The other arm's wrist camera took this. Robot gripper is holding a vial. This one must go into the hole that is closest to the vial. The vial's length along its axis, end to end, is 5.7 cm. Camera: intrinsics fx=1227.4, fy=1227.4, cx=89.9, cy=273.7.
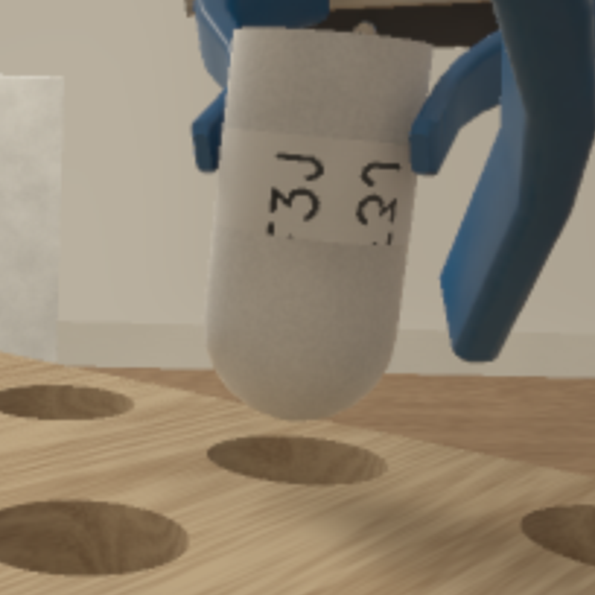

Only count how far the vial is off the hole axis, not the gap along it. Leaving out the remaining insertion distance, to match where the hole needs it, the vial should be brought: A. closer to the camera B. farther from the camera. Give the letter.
B
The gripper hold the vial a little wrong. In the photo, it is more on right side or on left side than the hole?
Left side
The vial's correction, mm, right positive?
1.6 mm
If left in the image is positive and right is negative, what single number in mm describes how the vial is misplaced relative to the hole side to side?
+1.6 mm
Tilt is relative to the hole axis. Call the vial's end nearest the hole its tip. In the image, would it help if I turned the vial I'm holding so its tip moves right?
Yes
